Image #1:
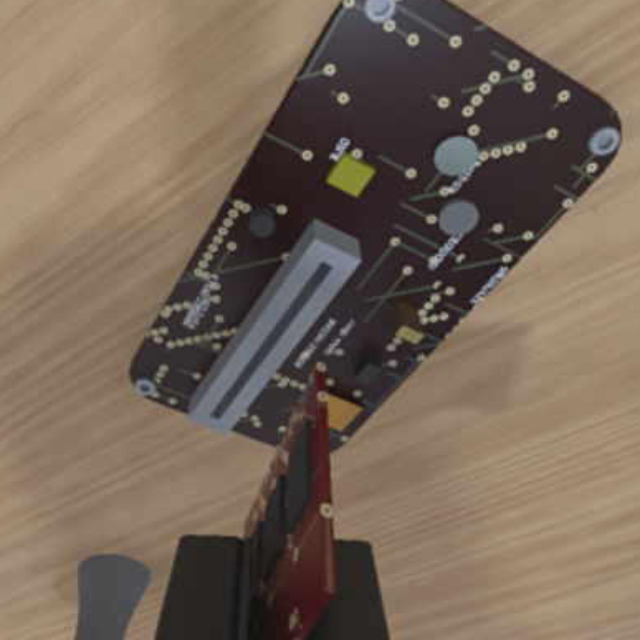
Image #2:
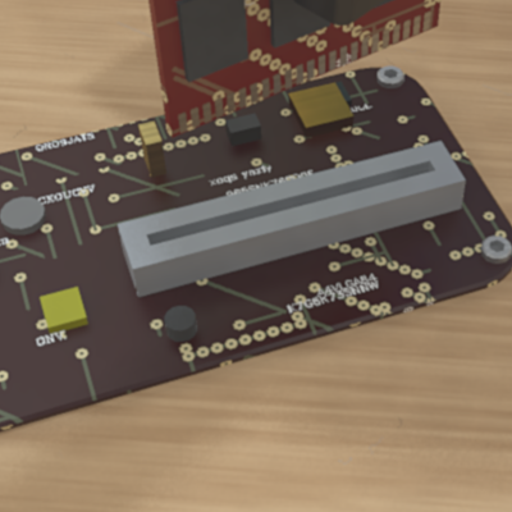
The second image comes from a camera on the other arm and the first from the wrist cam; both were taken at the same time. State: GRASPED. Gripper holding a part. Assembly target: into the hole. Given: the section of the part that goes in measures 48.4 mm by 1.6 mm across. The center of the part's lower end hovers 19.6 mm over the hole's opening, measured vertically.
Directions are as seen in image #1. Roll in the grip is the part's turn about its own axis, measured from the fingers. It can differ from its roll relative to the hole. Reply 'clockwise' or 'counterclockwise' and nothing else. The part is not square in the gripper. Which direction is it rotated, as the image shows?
clockwise
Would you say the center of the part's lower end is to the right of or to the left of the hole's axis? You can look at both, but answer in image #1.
Right
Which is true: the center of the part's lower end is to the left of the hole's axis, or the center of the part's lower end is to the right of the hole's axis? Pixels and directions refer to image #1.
Right
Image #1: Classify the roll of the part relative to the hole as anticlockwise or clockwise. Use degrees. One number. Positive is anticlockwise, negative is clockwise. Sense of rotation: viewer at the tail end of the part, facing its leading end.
+13
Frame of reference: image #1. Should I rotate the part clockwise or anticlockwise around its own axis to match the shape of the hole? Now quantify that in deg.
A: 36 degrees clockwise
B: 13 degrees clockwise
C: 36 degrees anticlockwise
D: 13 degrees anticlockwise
B
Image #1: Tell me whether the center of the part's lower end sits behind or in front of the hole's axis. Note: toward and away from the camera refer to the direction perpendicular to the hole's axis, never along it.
Behind
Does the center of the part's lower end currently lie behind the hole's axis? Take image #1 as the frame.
Yes
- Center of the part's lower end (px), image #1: [280, 451]
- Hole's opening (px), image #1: [265, 348]
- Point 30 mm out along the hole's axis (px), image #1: [258, 474]
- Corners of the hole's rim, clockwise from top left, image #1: [322, 261], [333, 266], [219, 419], [209, 416]
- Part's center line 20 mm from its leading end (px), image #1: [277, 555]
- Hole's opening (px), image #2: [295, 201]
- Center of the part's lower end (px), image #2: [309, 77]
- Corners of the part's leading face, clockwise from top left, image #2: [170, 131], [429, 23], [435, 28], [175, 137]
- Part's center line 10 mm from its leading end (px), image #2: [309, 25]
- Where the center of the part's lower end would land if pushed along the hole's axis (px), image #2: [309, 167]
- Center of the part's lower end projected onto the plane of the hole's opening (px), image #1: [282, 374]
